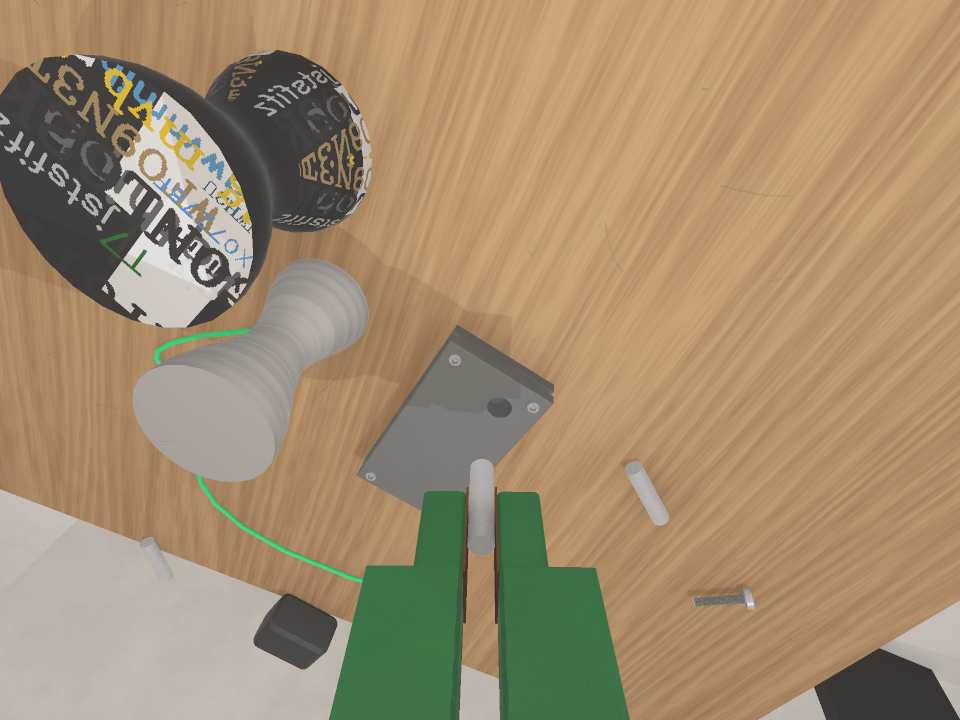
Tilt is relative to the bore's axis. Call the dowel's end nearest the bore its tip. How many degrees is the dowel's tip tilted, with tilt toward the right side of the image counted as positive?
-7.8°
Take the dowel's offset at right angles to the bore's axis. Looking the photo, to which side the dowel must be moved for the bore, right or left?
Right
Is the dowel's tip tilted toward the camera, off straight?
No.
